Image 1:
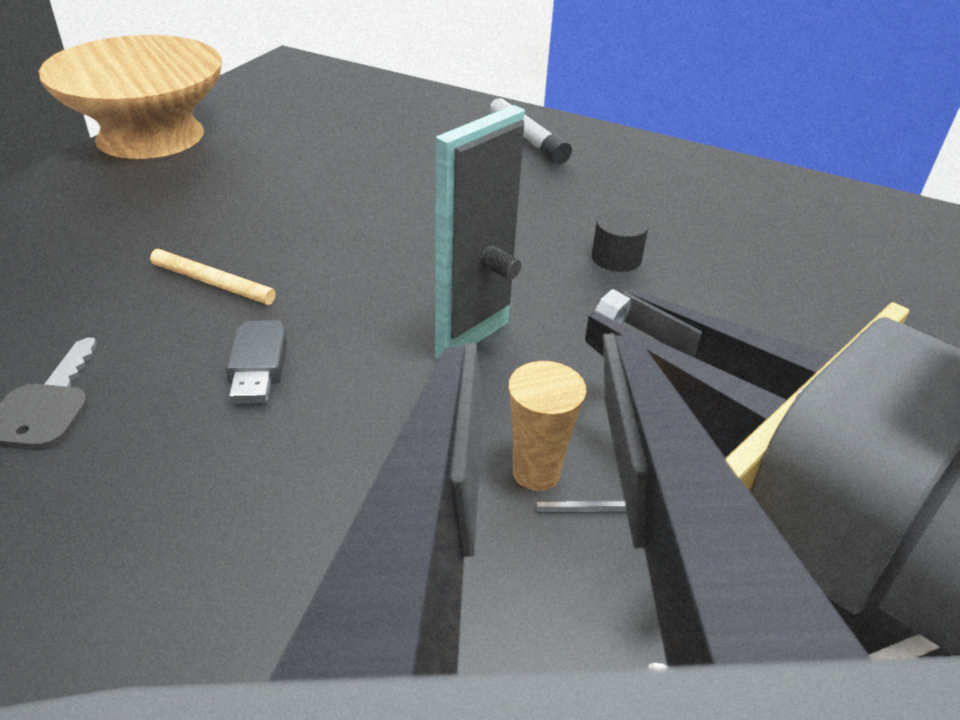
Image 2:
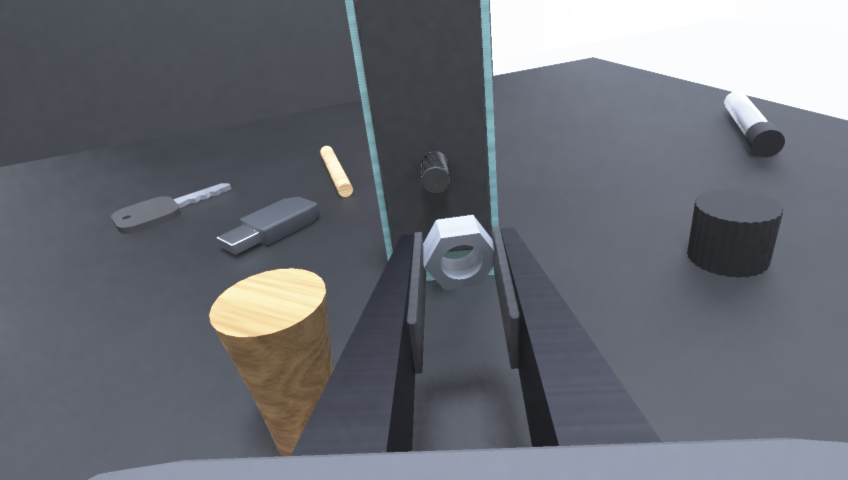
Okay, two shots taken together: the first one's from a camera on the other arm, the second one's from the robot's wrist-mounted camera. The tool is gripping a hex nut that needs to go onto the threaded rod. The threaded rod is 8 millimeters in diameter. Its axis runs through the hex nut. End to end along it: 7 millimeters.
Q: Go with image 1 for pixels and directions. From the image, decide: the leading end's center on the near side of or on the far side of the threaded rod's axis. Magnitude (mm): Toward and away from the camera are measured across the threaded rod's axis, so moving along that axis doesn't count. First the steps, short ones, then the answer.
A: Image 1: leading end at (601, 309), threaded rod at (514, 270)
Image 2: leading end at (455, 242), threaded rod at (435, 180)
Let g be the gap along the axis, d the offset away from image 1's camera, and s the offset downward in image 1
s ≈ -2.7 mm
In image 1 it looks 31.0 mm out along the axis: 0.85 g + 0.52 d = 31.0
In image 2 it looks 3.5 mm across the axis (right is positive): 0.79 d - 0.62 s = 3.5
Solving: g = 35.1 mm, d = 2.3 mm
Answer: 2.3 mm to the far side
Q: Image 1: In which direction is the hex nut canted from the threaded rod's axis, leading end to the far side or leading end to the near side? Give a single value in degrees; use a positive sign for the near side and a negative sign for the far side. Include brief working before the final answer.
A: If it were straight, the hex nut would be seen about 65° from end-on
It's seen about 74° from end-on
Its tail end leans 74 - 65 = 9° to the far side, so its leading end points to the near side
Answer: 9
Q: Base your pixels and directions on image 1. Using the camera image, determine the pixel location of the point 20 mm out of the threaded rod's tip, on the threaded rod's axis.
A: (559, 295)
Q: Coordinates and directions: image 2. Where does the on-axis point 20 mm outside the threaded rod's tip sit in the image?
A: (437, 214)
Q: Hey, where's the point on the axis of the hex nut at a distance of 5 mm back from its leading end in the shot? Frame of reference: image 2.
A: (460, 257)
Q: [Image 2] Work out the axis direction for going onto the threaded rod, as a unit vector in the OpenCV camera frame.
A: [0.01, -0.49, 0.87]
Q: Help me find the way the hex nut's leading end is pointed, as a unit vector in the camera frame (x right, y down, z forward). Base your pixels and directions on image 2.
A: [-0.11, -0.56, 0.82]
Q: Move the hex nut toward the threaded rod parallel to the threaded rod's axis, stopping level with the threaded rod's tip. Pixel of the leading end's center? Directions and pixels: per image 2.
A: (448, 177)
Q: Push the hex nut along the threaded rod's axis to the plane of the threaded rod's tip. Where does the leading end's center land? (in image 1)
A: (521, 265)
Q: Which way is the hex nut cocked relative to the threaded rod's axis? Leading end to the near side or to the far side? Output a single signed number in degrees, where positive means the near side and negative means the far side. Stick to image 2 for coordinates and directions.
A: 6
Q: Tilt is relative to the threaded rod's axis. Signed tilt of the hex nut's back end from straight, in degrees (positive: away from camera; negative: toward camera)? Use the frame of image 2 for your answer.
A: +6°
